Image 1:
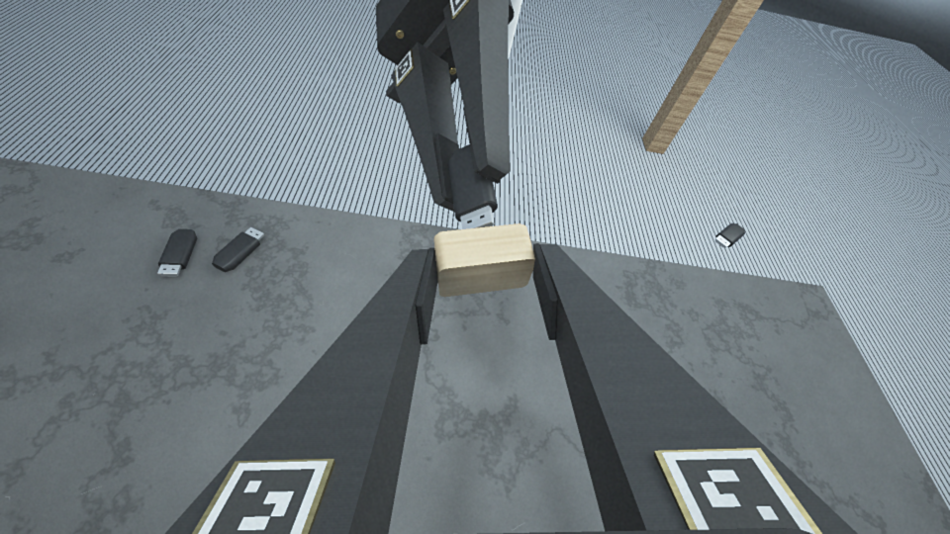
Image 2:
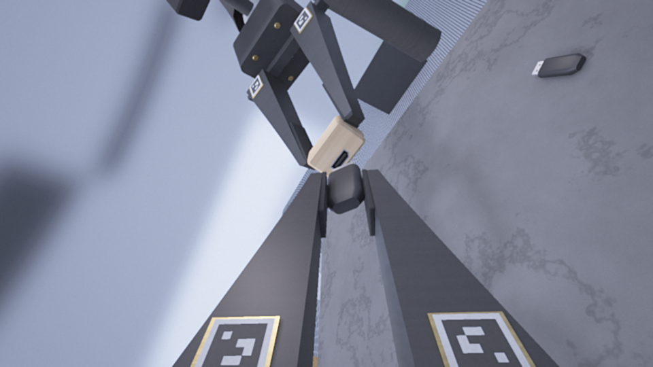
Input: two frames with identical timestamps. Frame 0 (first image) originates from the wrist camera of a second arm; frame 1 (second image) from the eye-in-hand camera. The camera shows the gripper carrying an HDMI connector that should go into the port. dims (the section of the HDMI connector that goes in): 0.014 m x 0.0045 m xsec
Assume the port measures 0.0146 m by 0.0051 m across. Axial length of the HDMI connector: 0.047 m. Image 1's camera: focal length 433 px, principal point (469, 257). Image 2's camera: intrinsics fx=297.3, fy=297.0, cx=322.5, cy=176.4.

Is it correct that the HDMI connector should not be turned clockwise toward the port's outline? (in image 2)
Yes
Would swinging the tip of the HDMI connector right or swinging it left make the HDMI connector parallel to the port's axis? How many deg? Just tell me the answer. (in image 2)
left, 1°
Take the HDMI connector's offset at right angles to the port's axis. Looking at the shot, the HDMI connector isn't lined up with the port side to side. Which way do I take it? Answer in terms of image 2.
Left
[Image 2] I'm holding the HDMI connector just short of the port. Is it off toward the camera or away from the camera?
It's off away from the camera.
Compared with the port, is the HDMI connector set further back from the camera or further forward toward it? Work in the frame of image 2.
Further back
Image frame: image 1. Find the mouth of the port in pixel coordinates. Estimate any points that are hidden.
(484, 248)
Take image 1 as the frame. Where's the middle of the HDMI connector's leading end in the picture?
(479, 229)
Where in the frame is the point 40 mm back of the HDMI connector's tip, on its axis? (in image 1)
(467, 161)
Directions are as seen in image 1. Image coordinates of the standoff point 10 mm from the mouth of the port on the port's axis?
(480, 228)
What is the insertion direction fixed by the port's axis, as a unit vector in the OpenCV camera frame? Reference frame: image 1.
[0.16, 0.85, -0.50]
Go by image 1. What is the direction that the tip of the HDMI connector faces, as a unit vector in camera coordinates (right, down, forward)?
[0.13, 0.86, -0.50]
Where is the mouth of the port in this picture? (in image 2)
(340, 160)
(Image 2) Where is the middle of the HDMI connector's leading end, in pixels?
(344, 168)
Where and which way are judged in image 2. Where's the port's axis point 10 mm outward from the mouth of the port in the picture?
(340, 166)
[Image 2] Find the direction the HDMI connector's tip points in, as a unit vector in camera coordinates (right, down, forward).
[0.04, -0.42, 0.91]
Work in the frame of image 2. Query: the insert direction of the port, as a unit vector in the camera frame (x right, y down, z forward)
[0.03, -0.40, 0.92]
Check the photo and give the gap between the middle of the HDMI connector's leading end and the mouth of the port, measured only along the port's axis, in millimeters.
11.1 mm
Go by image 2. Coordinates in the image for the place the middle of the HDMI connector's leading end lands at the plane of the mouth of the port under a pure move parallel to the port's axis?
(343, 162)
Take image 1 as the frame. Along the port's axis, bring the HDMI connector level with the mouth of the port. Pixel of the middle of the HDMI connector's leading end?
(483, 251)
